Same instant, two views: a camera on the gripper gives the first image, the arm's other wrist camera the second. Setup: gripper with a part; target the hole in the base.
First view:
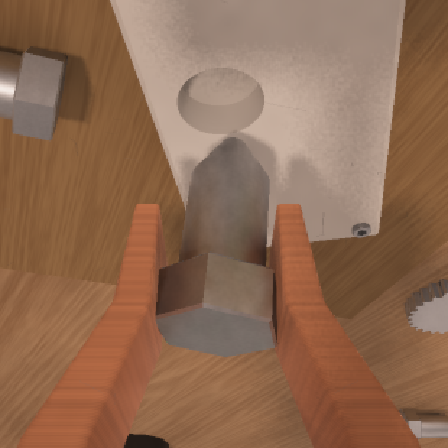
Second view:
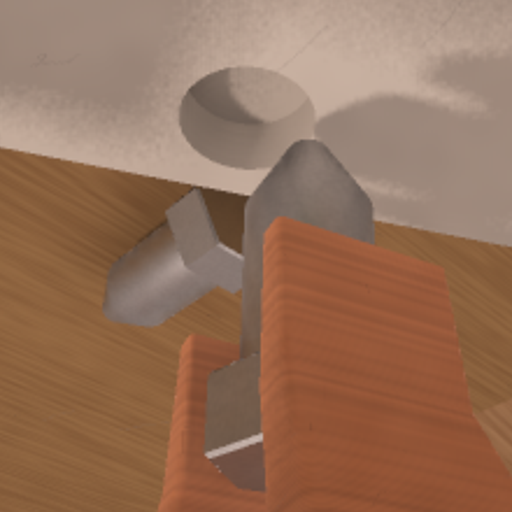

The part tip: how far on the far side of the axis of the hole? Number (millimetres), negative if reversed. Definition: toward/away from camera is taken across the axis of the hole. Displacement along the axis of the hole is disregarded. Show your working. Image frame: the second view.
The second view: tip at [308, 152], hole at [247, 121]
The first view: tip at [233, 145], hole at [220, 103]
Let g be the gap along the axis, d the offset away from the second view's camera, and s the offset to the right in the second view
s ≈ 8.1 mm
In the second view it looks 3.7 mm out along the axis: 0.67 g + 0.74 d - 0.04 s = 3.7
In the first view it looks 2.4 mm across the axis (right is positive): -0.92 d + 0.38 s = 2.4
Solving: g = 5.2 mm, d = 0.7 mm
Answer: 0.7

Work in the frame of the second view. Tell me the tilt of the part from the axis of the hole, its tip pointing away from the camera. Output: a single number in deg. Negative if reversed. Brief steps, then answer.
Tip at [308, 152]
10 mm back along its center line: [308, 214]
If it were straight, that would be at [309, 208]
The difference has a component of 6.7 px away from the camera
At about 5.32 px/mm, that's 6.7 / 5.32 = 1.3 mm
Its tail end leans asin(1.3 / 10) = 7° that way, so its tip points toward the camera
Answer: -7
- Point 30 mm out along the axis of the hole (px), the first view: [225, 217]
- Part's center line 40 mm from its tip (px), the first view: [217, 318]
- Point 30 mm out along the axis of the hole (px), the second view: [240, 300]
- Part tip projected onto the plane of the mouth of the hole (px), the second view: [307, 126]
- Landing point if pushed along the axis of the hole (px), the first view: [232, 129]

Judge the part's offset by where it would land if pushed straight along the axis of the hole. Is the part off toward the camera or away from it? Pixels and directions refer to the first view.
away

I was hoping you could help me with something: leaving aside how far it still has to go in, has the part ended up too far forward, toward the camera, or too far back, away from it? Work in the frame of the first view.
back
